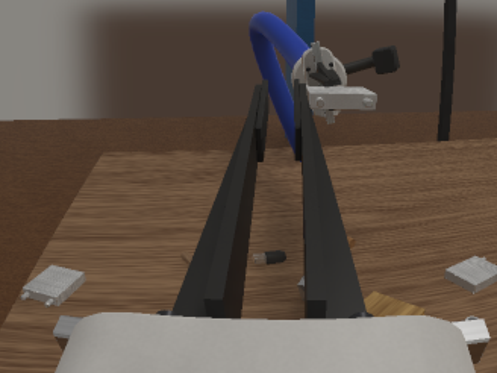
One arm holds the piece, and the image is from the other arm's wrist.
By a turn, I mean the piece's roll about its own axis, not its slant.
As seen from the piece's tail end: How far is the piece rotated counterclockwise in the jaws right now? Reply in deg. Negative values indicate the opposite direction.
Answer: +12
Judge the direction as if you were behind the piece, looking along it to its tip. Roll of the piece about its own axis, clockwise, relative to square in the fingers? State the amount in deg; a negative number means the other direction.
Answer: -12
